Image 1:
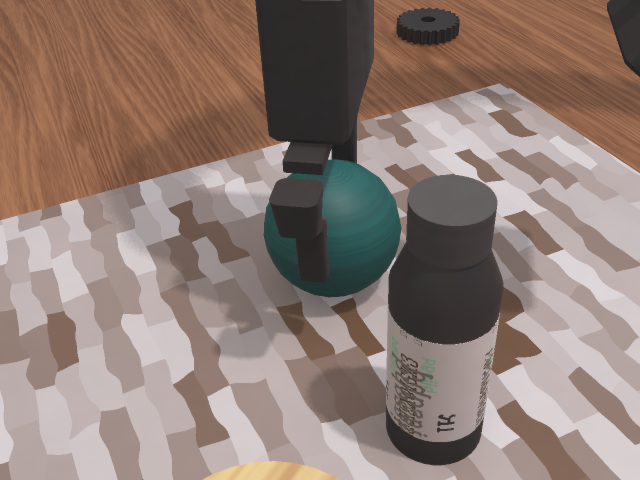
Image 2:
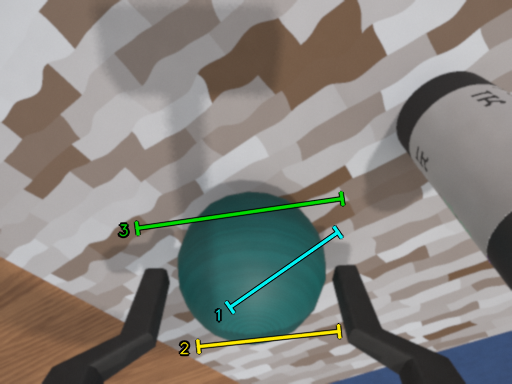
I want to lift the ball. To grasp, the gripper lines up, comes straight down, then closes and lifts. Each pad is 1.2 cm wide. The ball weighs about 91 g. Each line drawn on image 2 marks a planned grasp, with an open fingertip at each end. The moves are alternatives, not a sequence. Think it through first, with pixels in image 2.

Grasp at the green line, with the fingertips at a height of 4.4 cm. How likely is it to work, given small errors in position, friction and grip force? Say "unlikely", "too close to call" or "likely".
Open fingertips: (137, 228) and (342, 198)
Way in: clear.
Between the pads: nothing. They close 0.4 cm to the side of it.
Answer: unlikely

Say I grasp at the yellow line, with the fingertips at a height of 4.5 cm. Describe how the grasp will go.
Open fingertips: (198, 346) and (339, 331)
Way in: clear.
Between the pads: nothing. They close 0.9 cm to the side of it.
Answer: The fingers miss it, and close on air.
